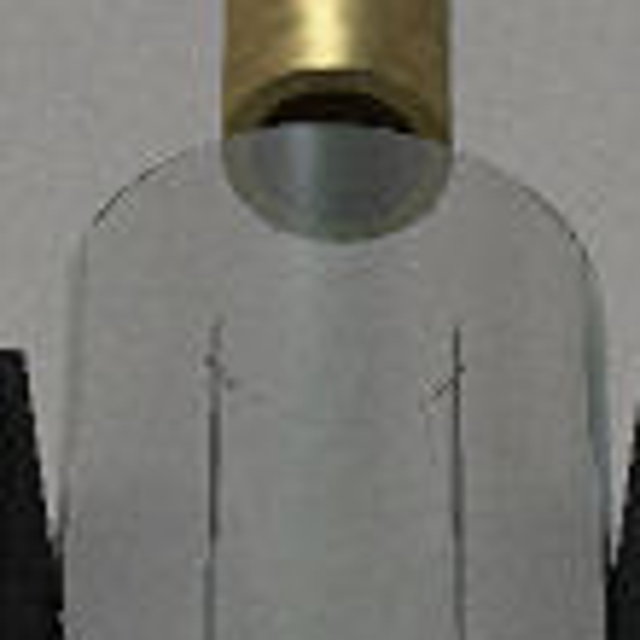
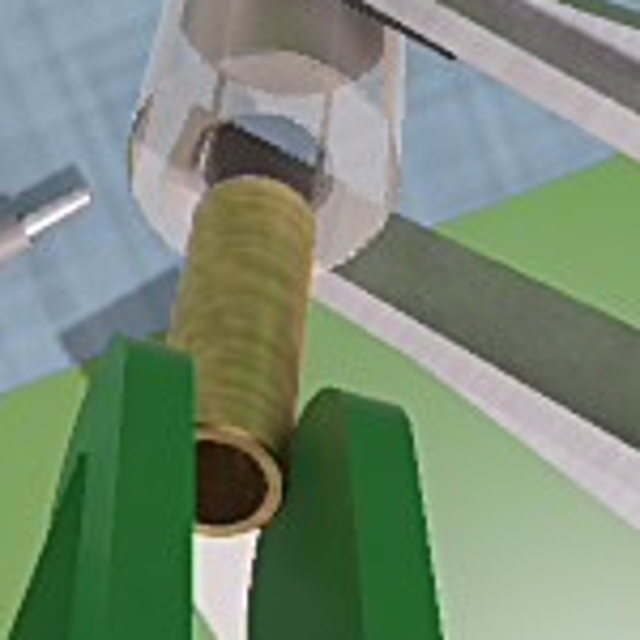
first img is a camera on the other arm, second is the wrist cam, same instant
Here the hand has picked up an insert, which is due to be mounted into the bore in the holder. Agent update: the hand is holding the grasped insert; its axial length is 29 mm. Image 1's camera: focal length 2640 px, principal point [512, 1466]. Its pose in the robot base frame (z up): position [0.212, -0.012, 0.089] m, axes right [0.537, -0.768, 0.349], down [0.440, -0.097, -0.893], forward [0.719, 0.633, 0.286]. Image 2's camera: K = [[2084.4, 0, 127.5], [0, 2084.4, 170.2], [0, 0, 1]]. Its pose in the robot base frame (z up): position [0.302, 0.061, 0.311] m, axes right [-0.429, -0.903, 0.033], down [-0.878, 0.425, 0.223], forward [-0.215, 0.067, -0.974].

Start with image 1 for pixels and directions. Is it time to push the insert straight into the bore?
Yes. It's lined up and straight, so slide it straight in.
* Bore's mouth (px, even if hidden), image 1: [336, 325]
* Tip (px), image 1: [337, 158]
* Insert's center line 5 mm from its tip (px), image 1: [337, 57]
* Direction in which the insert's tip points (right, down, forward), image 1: [0.02, 0.96, -0.29]
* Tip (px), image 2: [253, 228]
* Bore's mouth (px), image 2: [261, 171]
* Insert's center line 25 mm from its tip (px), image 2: [218, 444]
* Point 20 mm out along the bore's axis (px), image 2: [237, 324]
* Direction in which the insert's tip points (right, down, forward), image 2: [0.14, -0.52, 0.84]
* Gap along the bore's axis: 0.0080 m
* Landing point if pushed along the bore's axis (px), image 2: [262, 171]
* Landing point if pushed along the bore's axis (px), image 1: [336, 324]
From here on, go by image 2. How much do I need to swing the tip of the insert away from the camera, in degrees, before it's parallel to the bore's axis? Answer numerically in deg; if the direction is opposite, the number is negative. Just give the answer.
0
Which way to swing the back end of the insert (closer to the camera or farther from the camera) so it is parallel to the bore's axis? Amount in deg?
0°
